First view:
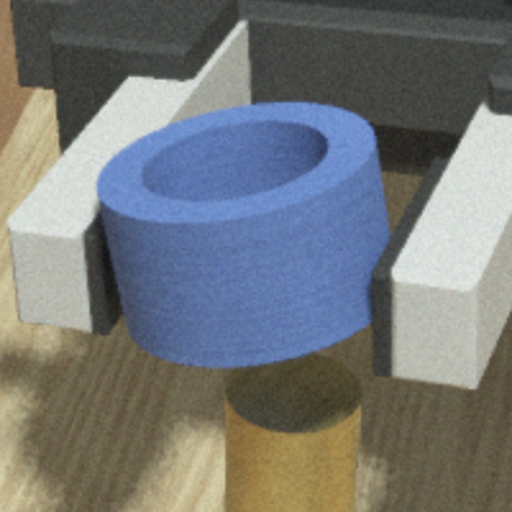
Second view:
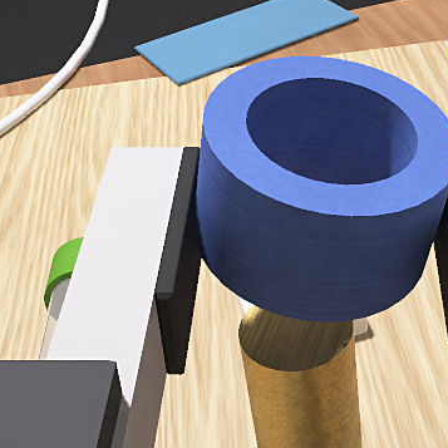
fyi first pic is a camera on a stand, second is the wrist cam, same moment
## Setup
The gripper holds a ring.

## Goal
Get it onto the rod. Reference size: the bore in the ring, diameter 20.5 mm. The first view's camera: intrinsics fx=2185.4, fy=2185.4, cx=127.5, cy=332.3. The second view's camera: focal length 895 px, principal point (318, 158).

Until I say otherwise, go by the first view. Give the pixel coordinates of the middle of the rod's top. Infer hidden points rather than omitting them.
(293, 391)
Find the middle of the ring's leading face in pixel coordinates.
(261, 300)
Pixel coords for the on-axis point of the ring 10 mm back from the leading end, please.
(245, 220)
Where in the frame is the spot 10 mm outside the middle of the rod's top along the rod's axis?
(296, 320)
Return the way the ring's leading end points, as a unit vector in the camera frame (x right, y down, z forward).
[0.19, 0.87, 0.45]
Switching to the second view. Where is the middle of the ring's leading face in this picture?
(311, 232)
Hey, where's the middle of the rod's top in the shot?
(295, 327)
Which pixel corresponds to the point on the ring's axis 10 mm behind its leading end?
(323, 174)
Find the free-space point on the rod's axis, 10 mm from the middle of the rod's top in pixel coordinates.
(289, 272)
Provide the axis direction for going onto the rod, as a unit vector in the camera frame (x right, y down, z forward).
[0.07, 0.83, 0.56]
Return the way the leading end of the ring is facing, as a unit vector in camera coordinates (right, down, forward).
[-0.15, 0.77, 0.62]
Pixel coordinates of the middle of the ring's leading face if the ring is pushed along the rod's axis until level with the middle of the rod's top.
(319, 311)
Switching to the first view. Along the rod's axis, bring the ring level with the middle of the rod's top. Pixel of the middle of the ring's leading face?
(259, 399)
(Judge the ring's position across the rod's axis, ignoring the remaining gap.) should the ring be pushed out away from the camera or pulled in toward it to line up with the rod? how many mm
pushed out away from the camera, 1.8 mm
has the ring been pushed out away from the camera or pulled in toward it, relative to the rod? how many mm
pulled in toward the camera, 1.8 mm
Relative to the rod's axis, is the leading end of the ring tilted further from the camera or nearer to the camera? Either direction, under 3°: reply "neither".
Nearer
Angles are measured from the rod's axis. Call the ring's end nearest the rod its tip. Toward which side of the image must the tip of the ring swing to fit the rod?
Left
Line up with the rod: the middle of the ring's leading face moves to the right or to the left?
Right
